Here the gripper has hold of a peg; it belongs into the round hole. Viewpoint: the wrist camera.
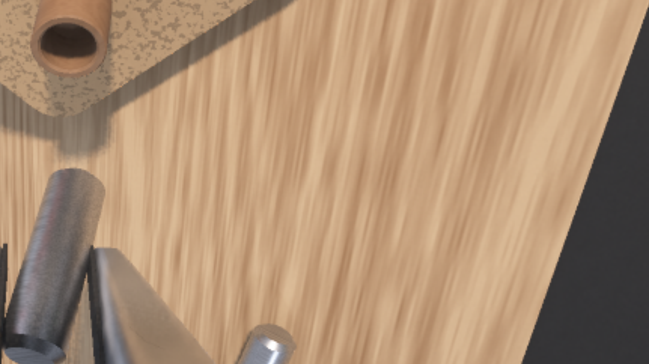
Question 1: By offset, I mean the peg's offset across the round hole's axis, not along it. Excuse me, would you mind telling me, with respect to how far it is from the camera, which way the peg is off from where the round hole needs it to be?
Too far from the camera

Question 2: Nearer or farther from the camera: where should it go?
nearer

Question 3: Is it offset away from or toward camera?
Away

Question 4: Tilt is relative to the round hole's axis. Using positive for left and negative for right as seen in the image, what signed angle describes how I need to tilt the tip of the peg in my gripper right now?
5.9°

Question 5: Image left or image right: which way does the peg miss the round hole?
Image right

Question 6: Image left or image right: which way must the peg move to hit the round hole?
Image left
